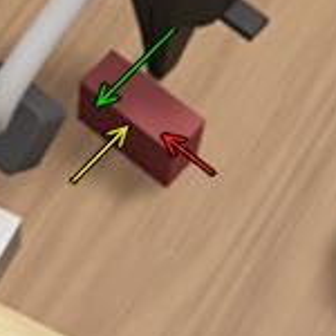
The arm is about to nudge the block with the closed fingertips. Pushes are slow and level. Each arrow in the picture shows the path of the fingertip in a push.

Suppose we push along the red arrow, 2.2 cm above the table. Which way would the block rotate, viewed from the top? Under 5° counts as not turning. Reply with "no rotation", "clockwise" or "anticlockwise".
no rotation
